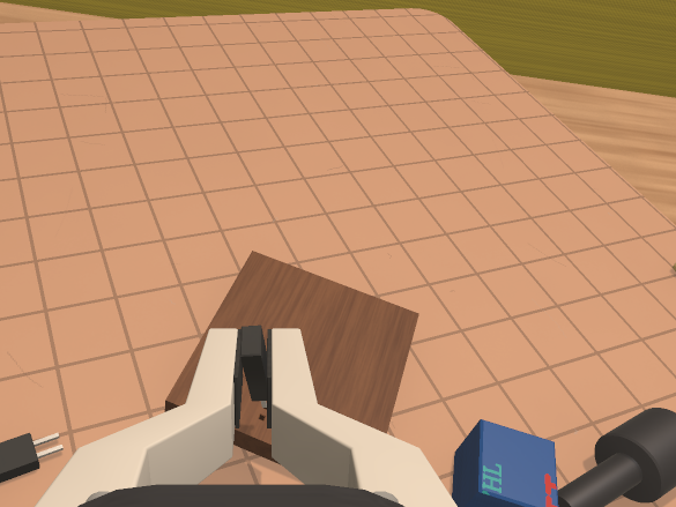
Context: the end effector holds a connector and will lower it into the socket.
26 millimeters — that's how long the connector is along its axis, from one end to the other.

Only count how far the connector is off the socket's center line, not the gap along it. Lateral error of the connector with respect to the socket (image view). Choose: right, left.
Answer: Left

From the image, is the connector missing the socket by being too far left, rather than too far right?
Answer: Yes

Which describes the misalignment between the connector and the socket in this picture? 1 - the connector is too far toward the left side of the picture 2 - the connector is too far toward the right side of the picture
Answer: 1

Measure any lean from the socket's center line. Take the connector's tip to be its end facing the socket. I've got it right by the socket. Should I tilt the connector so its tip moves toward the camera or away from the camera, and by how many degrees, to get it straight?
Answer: Tip toward the camera, 5.2°

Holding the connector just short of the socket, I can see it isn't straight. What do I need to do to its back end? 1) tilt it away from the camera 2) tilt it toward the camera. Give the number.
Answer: 1

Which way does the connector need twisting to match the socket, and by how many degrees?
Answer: Clockwise, 20.4°

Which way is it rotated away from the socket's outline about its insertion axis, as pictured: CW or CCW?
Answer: CCW

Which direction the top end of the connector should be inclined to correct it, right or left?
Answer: It should be inclined to the right.

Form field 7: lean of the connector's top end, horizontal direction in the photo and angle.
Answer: Left, 14.0°

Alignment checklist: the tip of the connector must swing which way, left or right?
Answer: left

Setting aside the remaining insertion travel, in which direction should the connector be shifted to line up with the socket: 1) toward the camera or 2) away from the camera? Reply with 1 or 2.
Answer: 2

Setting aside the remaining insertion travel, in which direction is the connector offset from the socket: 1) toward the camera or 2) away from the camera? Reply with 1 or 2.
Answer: 1
